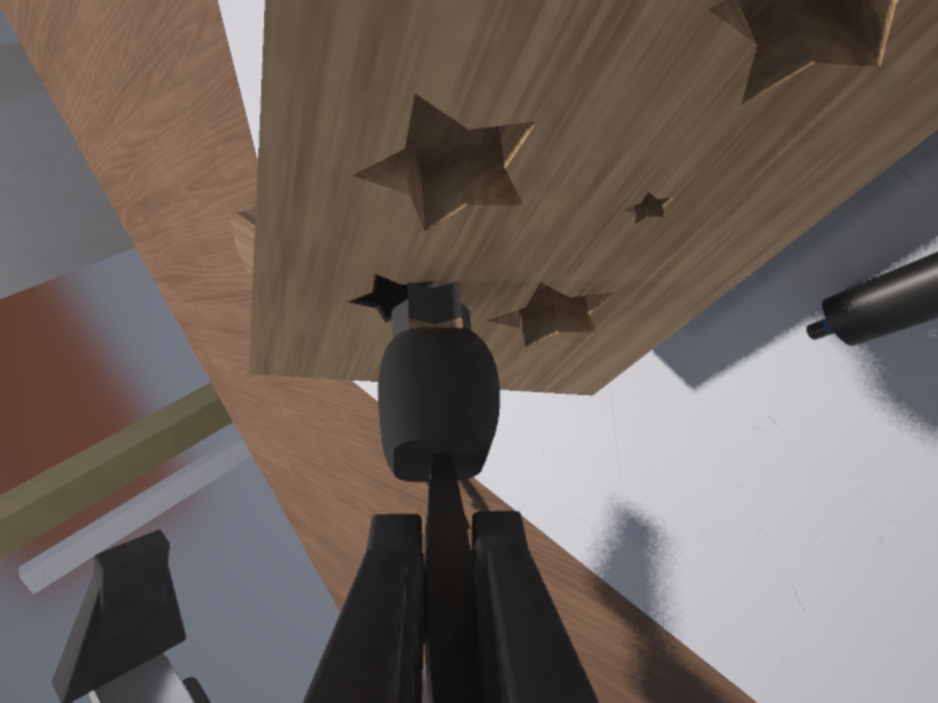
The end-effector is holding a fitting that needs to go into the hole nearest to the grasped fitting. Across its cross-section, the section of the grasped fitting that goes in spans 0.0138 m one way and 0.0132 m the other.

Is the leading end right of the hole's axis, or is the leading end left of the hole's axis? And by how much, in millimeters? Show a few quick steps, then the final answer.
Leading end at [431, 300], hole at [396, 299]
Gap along the axis ≈ 0.5 mm
Pushed straight in, it lands at [431, 298]
Its miss has a component of 35.5 px right
Scale that way ≈ 5.72 px/mm
Offset = 35.5 / 5.72 = 6.2 mm
So: right, 6.2 mm
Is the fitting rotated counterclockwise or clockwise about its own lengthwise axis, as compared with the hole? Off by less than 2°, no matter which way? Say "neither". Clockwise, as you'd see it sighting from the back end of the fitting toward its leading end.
counterclockwise
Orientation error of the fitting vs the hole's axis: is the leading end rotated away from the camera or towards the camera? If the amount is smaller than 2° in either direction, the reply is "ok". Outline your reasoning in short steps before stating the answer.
If it were straight, the fitting would be seen about 58° from end-on
It's seen about 55° from end-on
Its back end leans 58 - 55 = 3° towards the camera, so its leading end points away from the camera
So: away
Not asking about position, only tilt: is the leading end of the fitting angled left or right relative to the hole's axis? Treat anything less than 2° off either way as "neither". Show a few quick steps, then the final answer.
Leading end at [431, 300]
50 mm back along its center line: [447, 606]
If it were straight, that would be at [450, 608]
The difference has a component of 3.8 px left
At about 7.38 px/mm, that's 3.8 / 7.38 = 0.5 mm
Its back end leans asin(0.5 / 50) = 1° that way, so its leading end points right
So: neither
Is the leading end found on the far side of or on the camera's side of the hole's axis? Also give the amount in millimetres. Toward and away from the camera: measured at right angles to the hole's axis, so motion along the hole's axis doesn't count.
far side, 0.2 mm
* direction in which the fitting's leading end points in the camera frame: [-0.07, -0.86, 0.50]
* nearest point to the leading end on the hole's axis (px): [396, 301]
